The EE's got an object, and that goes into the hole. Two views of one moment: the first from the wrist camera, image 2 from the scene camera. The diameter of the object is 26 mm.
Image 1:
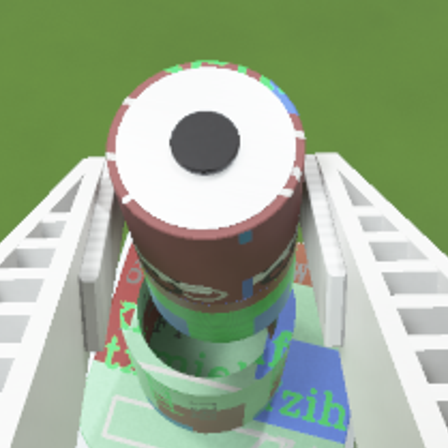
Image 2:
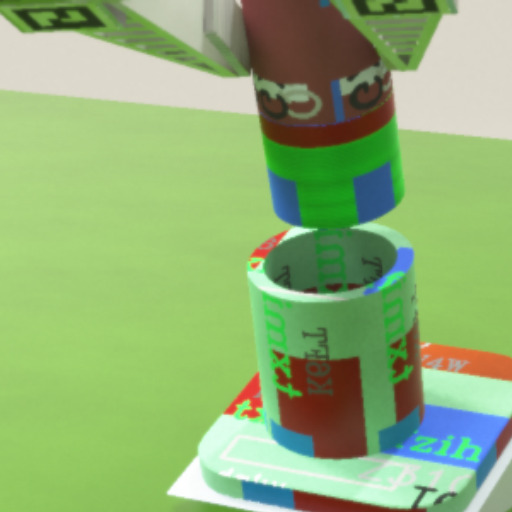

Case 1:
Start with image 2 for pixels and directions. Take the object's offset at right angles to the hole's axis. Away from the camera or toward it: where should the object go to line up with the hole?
Toward it
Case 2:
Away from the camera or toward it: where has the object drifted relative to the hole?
Away from it
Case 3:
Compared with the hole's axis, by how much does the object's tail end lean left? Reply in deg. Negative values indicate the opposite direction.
2.4
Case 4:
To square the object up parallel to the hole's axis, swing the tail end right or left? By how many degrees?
Right, 2.4°
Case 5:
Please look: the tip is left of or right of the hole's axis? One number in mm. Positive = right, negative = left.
2.9
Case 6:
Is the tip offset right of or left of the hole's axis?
Right
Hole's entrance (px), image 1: (207, 306)
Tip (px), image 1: (220, 270)
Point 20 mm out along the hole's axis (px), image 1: (206, 270)
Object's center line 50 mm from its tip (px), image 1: (205, 144)
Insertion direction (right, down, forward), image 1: [0.01, 0.48, 0.88]
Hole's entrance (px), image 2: (329, 260)
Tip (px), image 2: (339, 198)
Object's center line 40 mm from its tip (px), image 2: (312, 10)
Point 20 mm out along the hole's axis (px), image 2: (321, 170)
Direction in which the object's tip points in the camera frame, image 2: [0.20, 0.83, 0.52]
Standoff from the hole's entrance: 12.4 mm
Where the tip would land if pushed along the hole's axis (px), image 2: (343, 253)
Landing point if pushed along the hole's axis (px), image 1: (220, 292)
